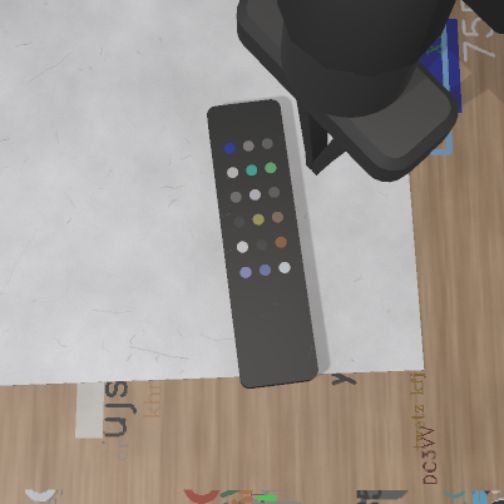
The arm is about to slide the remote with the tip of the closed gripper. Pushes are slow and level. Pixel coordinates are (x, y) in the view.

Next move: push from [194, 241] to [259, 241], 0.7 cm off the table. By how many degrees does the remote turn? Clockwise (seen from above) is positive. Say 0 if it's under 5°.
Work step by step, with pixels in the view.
In the view, it goes mostly right.
The center of mass is at [260, 241].
The push's line passes through the center of mass.
Pushing right, through the center of mass, slides it with almost no turn.
Answer: 0
